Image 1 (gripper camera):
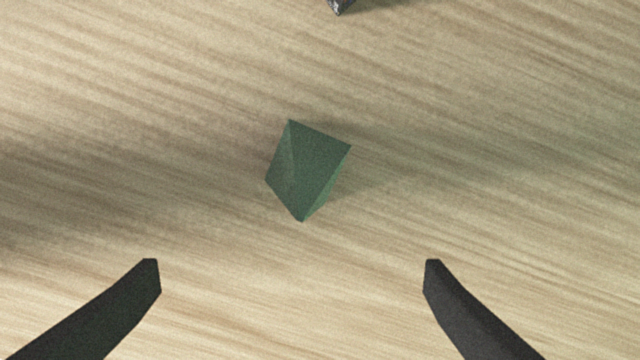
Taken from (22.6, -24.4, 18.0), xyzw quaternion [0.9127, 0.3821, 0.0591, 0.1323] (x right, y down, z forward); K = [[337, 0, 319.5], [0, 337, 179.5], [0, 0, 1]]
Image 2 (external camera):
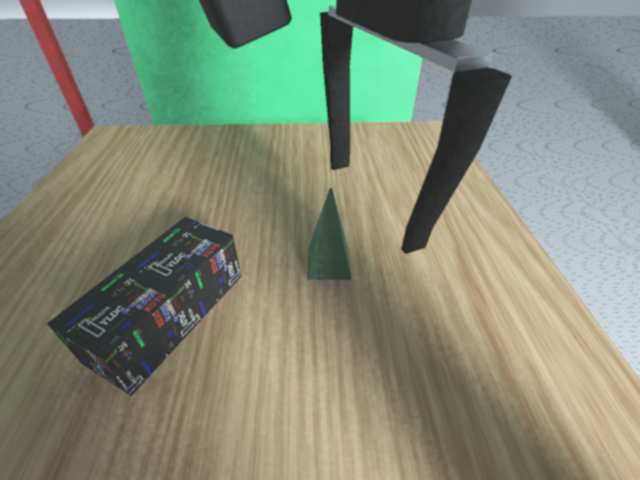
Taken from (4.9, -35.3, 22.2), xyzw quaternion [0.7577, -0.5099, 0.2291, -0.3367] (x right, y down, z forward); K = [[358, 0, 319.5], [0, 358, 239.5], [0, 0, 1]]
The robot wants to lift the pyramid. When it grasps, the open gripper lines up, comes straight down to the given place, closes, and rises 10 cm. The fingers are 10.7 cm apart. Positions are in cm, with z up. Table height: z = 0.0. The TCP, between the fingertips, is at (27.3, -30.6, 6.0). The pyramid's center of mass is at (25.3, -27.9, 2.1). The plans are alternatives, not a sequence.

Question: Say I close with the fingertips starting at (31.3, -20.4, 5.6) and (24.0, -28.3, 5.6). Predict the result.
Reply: A finger catches its edge, and pushes it aside.

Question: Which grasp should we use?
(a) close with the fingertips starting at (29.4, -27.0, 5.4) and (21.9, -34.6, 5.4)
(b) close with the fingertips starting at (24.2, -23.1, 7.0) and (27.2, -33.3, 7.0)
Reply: (b)

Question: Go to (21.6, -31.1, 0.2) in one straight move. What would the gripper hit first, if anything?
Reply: The pyramid

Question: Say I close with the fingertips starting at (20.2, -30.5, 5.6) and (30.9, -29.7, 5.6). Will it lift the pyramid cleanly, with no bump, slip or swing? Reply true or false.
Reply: false

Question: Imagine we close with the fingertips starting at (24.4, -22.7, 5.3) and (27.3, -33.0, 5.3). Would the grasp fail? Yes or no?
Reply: No

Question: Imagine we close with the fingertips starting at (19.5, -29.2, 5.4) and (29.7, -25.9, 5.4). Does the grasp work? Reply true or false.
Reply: true

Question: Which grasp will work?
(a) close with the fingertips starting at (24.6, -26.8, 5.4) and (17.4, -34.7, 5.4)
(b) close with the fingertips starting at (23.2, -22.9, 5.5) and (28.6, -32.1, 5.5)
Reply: (b)

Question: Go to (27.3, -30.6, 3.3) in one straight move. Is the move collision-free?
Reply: Yes.

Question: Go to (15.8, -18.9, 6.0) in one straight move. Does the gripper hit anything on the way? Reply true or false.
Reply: false
